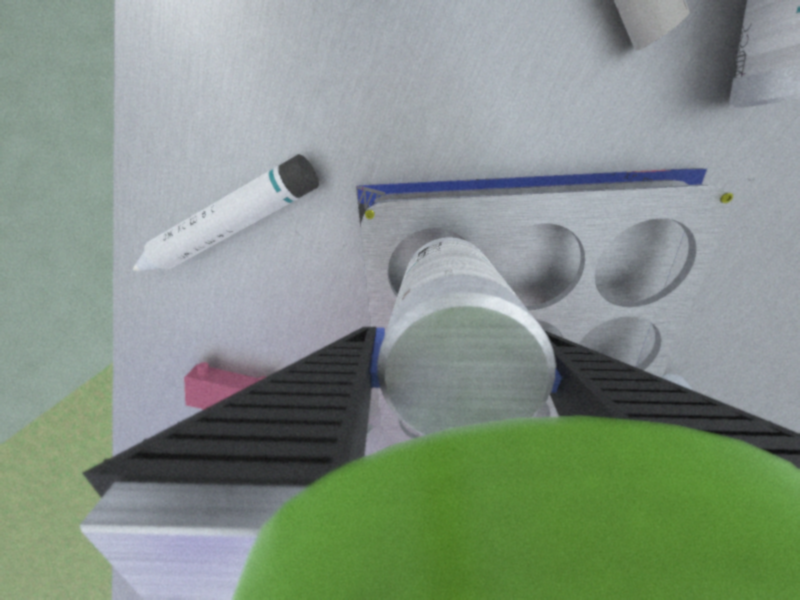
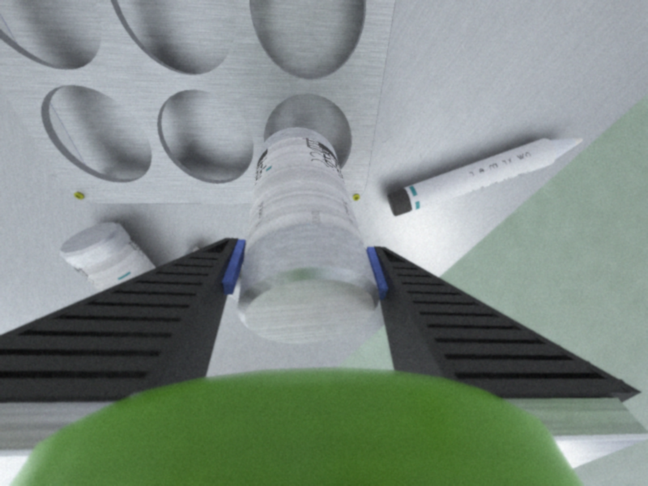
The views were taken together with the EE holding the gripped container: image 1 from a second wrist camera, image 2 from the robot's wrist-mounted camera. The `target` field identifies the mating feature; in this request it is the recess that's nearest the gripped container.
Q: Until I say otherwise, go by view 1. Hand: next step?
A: Tilt the gripped container's rear end 8° further from the camera, pivoting on its leading end. Move the gripped container 0.62 cm to the left and 0.34 cm further from the camera. Then push it straight in.

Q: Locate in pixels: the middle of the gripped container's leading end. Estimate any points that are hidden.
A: [447, 279]

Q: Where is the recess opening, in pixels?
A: [432, 273]

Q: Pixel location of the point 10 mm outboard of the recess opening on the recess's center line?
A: [434, 281]

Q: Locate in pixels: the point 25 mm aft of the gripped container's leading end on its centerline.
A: [450, 297]

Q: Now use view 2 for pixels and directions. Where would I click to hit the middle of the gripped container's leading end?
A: [297, 165]

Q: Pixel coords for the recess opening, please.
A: [308, 144]

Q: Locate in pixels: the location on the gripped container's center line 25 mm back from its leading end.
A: [300, 196]

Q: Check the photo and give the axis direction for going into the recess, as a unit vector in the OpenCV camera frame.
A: [-0.06, -0.62, 0.78]

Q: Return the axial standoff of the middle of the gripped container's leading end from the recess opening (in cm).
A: 1.89 cm

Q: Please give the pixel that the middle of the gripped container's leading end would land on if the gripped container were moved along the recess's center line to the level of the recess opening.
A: [298, 152]

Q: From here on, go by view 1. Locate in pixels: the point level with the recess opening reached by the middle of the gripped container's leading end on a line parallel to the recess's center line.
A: [443, 264]

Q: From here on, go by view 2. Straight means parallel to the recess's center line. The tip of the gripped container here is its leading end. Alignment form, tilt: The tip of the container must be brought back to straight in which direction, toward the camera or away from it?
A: The tip must be brought back 7° away from the camera.

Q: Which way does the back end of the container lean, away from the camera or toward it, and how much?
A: Away from the camera, 7 degrees.
